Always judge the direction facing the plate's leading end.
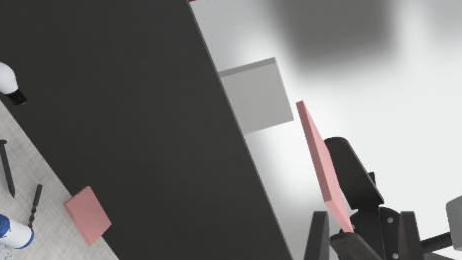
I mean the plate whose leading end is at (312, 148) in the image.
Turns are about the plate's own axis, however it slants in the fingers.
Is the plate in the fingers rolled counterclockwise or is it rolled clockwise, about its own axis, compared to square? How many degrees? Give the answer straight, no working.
counterclockwise, 10°
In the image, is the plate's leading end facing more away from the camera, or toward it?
toward
